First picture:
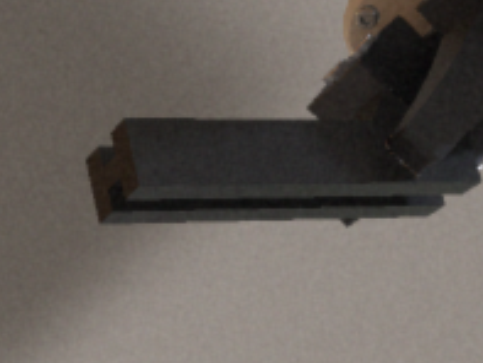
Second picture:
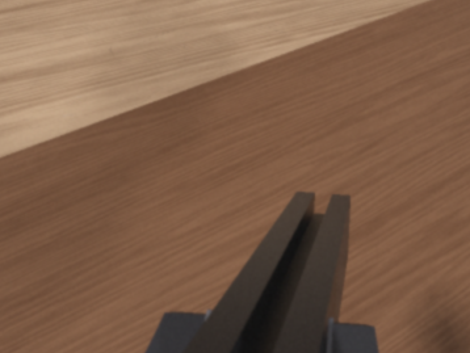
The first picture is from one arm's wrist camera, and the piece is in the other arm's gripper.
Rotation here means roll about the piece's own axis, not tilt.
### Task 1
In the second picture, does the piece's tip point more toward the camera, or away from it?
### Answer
Away
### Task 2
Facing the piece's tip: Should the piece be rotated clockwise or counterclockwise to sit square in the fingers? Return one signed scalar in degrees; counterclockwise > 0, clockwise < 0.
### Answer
-0.2
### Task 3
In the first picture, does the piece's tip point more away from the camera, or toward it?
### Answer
Toward
